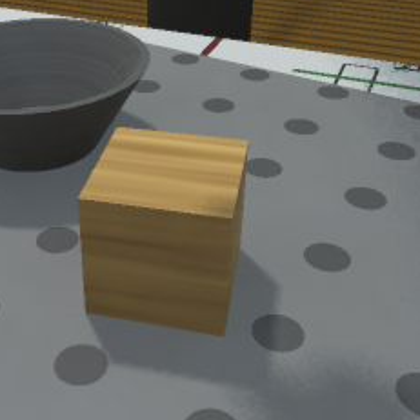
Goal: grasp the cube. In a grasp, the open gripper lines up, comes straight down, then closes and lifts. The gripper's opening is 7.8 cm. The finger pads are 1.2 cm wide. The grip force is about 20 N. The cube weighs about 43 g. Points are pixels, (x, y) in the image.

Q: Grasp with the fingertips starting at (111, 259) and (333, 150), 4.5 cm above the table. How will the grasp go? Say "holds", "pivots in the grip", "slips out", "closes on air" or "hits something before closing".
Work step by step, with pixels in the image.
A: Way in: clear.
Between the pads: nothing. They close 0.4 cm short of it.
Answer: closes on air
